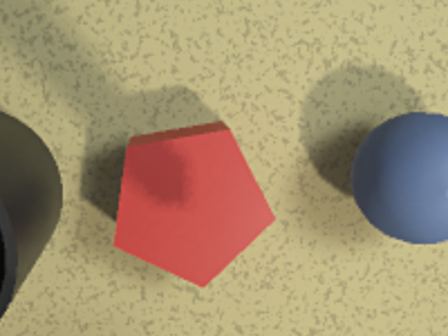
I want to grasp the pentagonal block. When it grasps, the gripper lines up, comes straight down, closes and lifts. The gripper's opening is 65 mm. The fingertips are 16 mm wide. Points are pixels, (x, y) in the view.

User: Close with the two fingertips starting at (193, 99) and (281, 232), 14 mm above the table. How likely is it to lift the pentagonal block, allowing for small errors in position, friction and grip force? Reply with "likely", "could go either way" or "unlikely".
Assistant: likely
